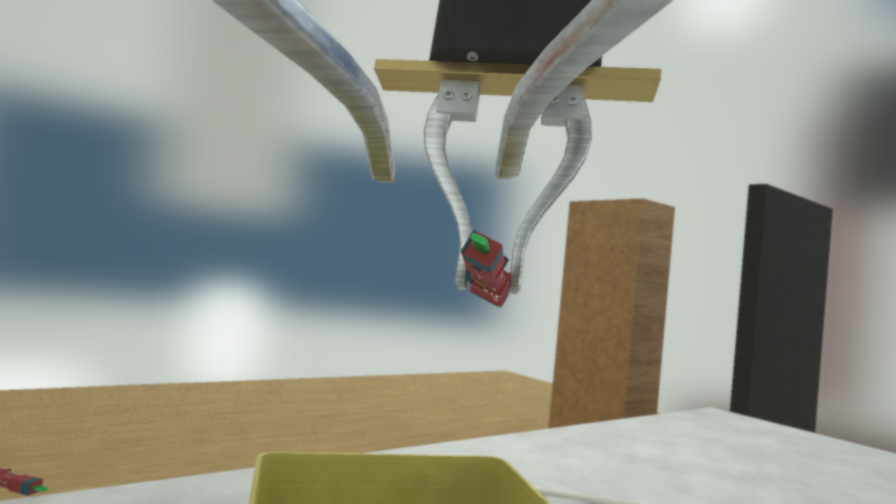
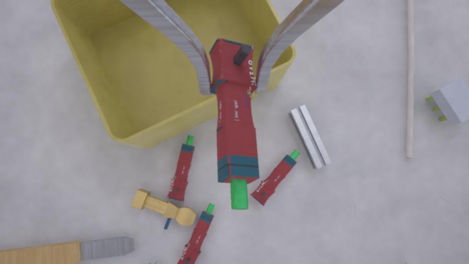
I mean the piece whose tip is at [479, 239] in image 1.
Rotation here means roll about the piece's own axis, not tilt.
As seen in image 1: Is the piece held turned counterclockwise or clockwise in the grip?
clockwise
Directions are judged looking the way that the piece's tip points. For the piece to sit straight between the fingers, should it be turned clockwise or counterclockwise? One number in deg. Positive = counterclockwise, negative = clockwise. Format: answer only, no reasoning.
-23
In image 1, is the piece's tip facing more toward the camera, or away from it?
toward
